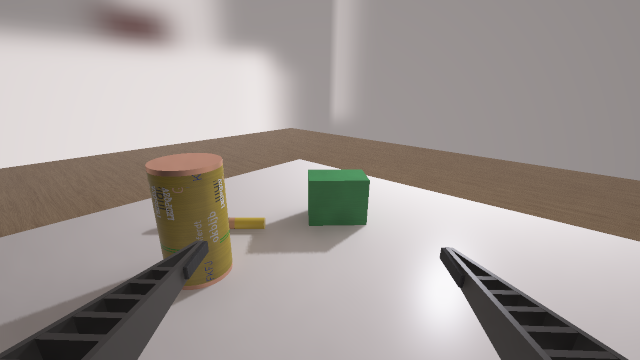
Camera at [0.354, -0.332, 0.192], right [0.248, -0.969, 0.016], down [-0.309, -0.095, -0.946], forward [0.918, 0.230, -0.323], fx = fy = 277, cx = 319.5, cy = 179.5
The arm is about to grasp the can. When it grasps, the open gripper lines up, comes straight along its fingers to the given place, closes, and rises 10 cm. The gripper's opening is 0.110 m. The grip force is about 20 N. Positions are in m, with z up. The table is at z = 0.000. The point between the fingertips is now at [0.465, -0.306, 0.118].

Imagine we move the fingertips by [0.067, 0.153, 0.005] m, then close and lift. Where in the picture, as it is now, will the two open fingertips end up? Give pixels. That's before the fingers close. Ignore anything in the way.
[95, 169] and [227, 172]

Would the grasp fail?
Yes
